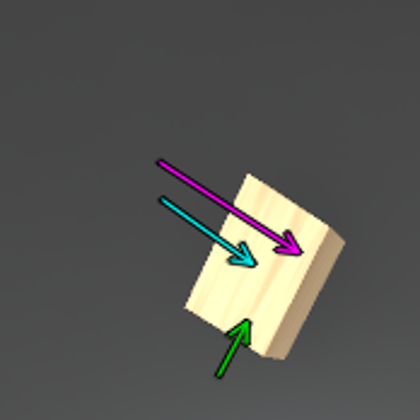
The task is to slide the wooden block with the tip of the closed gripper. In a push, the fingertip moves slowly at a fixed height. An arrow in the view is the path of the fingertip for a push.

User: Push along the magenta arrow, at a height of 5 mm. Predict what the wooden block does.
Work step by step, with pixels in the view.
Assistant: The push goes from [159, 162] to [298, 252].
In the view, it goes mostly right.
The center of mass is at [267, 273]. Projected to the push's height, it's at [273, 276].
The push's line passes above the center of mass.
Pushing right, above the center of mass, turns it clockwise.
Answer: It slides, and turns clockwise by about 50° (seen from above).
